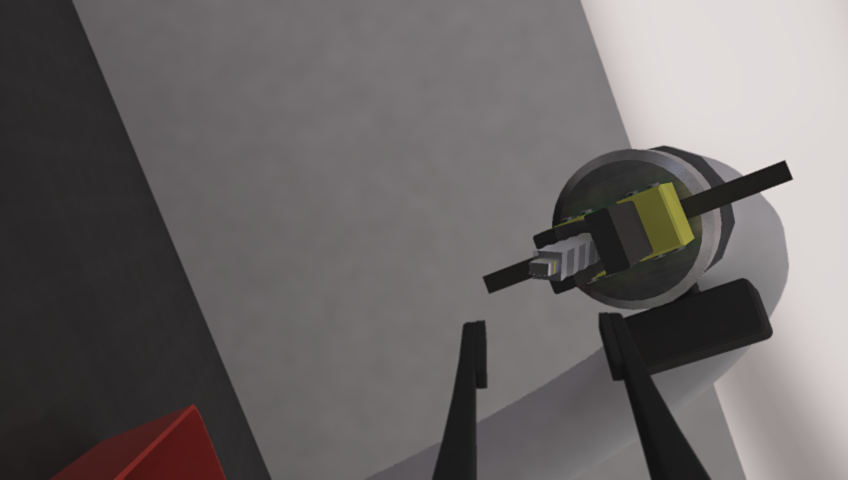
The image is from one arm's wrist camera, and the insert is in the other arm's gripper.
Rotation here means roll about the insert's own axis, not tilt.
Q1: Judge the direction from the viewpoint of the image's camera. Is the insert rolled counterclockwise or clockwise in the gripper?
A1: Clockwise
